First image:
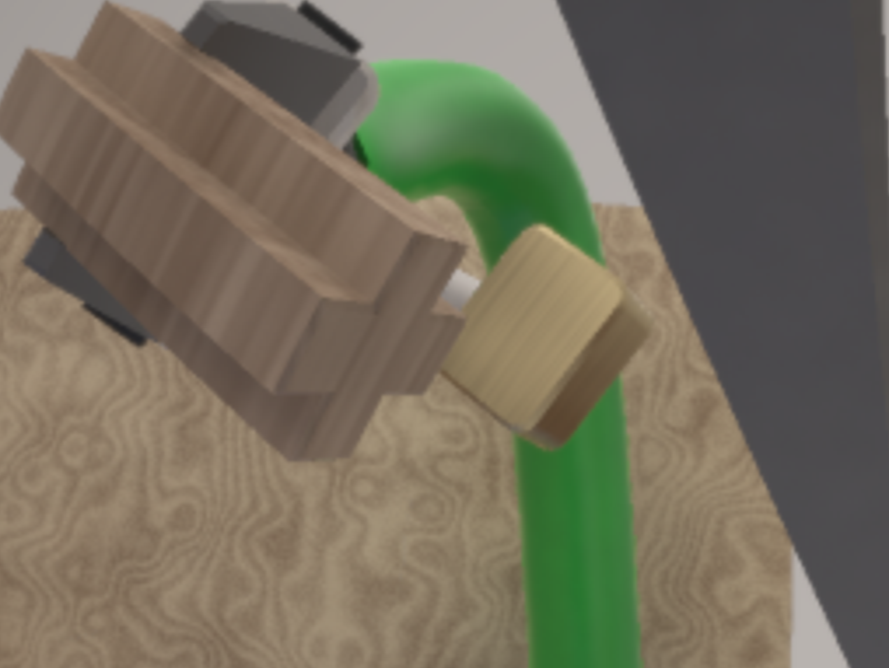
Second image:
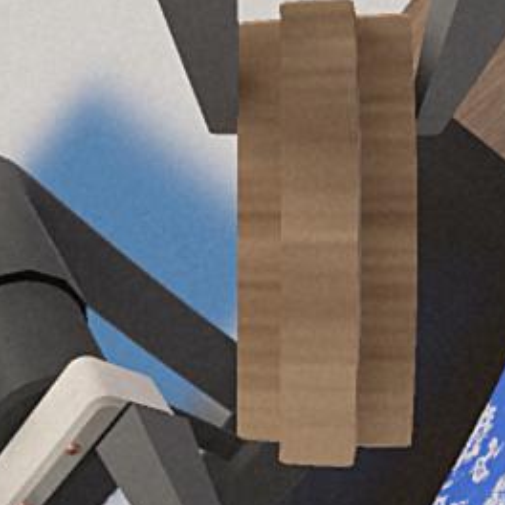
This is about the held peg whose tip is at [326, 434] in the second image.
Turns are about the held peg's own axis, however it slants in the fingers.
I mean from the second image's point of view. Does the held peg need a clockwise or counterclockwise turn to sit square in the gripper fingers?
counterclockwise

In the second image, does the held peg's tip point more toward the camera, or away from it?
away
